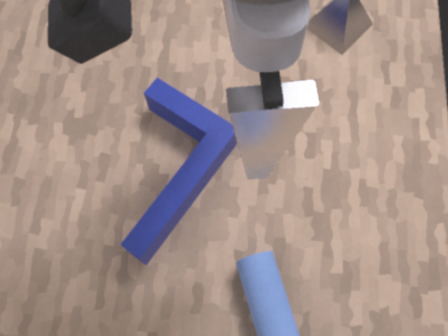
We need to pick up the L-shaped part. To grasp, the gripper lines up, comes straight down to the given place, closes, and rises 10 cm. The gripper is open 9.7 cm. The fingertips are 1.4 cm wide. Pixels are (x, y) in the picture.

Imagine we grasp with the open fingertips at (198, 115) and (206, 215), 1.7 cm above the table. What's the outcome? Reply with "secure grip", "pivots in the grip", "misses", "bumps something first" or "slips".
bumps something first
